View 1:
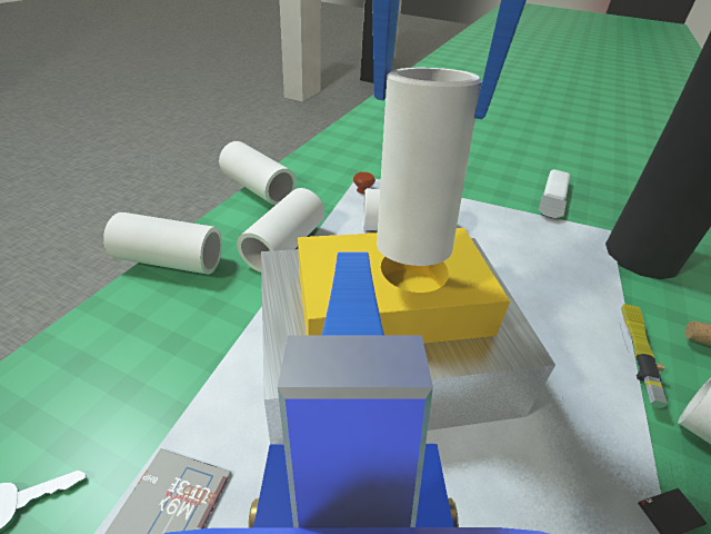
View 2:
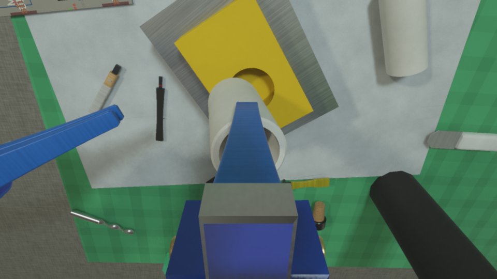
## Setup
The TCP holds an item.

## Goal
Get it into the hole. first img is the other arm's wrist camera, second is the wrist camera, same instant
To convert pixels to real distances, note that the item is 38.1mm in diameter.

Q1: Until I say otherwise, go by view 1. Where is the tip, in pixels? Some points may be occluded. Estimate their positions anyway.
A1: [414, 245]
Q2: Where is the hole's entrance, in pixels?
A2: [414, 269]
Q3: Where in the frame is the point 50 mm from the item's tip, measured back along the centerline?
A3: [425, 147]
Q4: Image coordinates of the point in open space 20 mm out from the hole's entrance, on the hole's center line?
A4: [419, 240]
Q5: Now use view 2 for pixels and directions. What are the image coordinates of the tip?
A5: [233, 103]
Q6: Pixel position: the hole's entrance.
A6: [251, 90]
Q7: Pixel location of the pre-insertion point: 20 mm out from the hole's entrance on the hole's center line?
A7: [252, 99]
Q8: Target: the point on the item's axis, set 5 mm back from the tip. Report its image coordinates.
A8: [234, 105]
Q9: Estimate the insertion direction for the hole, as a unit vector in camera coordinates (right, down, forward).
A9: [-0.04, -0.50, 0.87]
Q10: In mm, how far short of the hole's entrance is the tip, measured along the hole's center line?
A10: 27 mm
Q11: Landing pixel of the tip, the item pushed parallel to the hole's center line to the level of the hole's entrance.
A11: [234, 90]
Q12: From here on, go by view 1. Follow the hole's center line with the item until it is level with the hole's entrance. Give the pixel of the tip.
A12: [407, 284]
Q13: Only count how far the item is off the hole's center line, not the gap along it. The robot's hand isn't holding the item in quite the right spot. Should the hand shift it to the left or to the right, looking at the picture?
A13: It should shift it to the right.
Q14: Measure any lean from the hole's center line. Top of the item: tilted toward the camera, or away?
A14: Away
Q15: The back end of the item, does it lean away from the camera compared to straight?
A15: Yes
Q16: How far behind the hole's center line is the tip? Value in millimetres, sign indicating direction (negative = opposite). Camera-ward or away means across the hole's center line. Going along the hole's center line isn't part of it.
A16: -14
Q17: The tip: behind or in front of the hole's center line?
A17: In front
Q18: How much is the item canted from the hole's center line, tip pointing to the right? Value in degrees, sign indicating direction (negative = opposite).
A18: 3
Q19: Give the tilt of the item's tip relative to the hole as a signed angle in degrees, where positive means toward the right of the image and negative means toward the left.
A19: +3°
